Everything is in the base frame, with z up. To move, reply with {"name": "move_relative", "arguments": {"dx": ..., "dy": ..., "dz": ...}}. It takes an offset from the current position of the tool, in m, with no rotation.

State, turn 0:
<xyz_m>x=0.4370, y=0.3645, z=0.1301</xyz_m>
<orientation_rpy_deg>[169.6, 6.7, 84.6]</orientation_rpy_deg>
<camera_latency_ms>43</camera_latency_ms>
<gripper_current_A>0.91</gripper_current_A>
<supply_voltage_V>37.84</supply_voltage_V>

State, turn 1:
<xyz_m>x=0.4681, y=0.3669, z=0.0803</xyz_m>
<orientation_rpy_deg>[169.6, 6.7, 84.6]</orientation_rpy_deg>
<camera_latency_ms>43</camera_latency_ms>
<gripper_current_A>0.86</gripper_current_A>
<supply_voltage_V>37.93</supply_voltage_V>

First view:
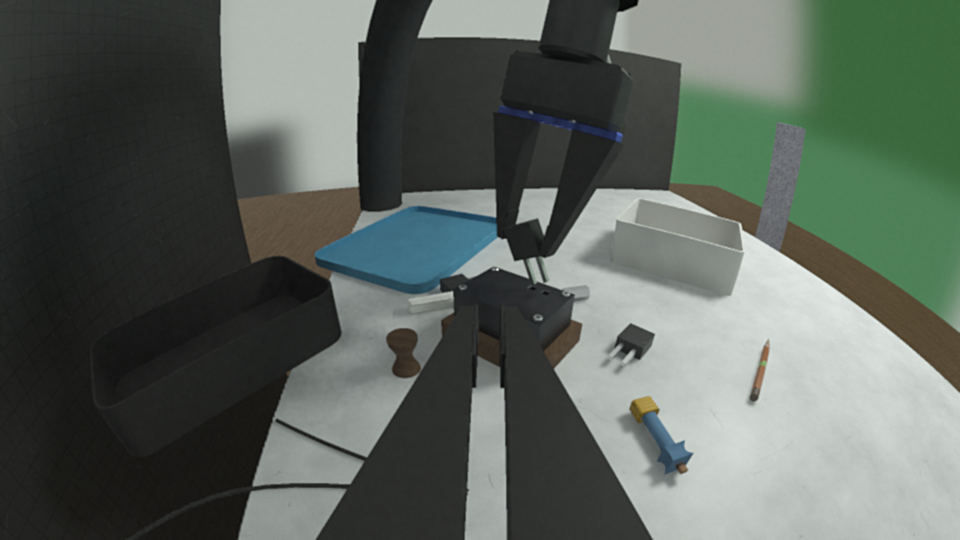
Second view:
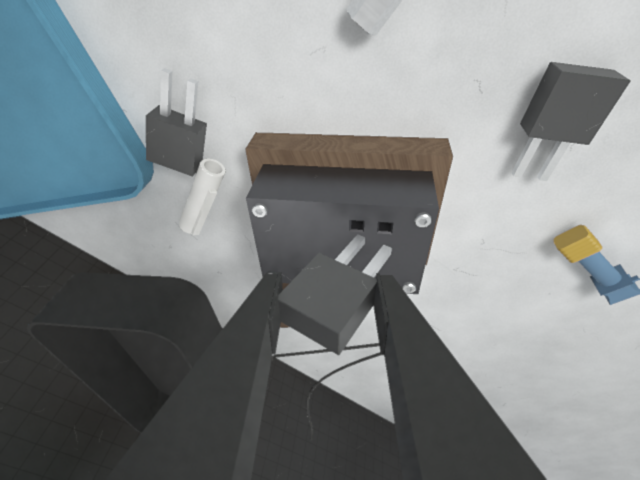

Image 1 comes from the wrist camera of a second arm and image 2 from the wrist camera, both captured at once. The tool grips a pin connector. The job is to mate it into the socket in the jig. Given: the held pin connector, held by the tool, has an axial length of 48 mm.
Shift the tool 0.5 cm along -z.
{"name": "move_relative", "arguments": {"dx": 0.0000, "dy": 0.0000, "dz": -0.0050}}

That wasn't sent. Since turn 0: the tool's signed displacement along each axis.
x=0.0311, y=0.0024, z=-0.0498

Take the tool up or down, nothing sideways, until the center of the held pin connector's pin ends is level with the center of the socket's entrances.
{"name": "move_relative", "arguments": {"dx": 0.0000, "dy": 0.0000, "dz": -0.0081}}
